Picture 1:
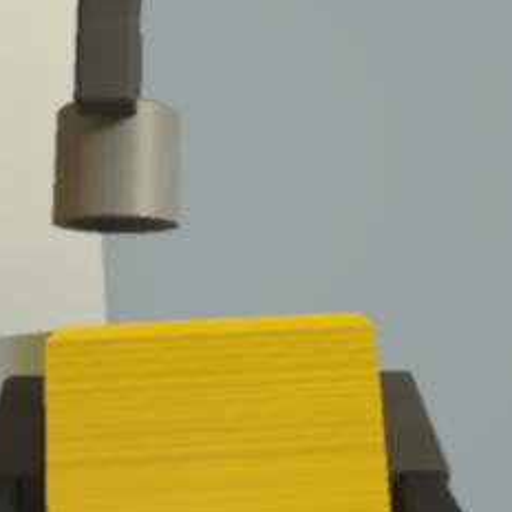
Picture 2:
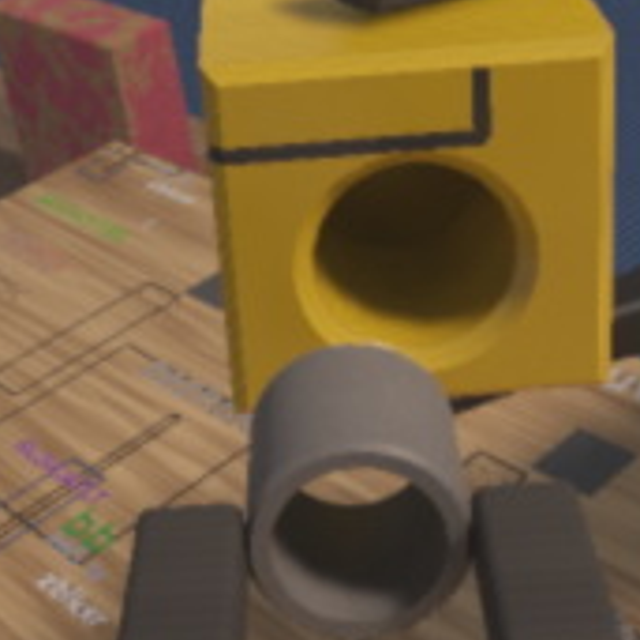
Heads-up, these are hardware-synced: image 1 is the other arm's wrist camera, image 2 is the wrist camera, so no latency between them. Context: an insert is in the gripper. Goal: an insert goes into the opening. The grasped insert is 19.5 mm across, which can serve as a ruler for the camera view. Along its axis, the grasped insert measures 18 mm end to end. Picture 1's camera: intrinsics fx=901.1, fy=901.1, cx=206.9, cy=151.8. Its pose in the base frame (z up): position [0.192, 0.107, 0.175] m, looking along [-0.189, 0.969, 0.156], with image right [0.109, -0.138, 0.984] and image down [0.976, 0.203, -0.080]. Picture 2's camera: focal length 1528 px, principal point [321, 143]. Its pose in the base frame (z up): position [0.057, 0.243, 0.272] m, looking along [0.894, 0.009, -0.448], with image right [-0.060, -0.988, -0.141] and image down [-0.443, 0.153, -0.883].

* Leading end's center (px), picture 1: [116, 224]
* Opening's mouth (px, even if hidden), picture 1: [182, 323]
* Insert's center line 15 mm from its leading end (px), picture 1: [118, 130]
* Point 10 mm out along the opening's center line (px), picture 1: [179, 252]
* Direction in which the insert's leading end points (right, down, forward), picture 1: [0.00, 0.97, -0.23]
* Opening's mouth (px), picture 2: [417, 265]
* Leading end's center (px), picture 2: [352, 435]
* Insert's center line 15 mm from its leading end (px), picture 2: [358, 527]
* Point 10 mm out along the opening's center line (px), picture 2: [428, 313]
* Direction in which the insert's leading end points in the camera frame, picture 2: [-0.02, -0.34, 0.94]
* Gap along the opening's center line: 15.4 mm
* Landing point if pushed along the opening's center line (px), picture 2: [341, 352]
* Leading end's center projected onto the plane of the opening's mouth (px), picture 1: [118, 326]
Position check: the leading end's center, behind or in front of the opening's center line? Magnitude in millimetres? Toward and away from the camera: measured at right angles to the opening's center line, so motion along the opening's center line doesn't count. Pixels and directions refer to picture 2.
Behind, 8.5 mm
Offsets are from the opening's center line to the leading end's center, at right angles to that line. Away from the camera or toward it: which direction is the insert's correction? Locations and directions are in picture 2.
Toward the camera.
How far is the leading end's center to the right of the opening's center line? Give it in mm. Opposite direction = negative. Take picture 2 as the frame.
-9.2
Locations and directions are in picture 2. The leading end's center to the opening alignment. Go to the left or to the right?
Right
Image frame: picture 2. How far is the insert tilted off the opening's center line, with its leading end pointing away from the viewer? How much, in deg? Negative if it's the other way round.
3
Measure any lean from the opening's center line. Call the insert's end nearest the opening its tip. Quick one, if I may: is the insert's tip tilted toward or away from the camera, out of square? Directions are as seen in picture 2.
Away
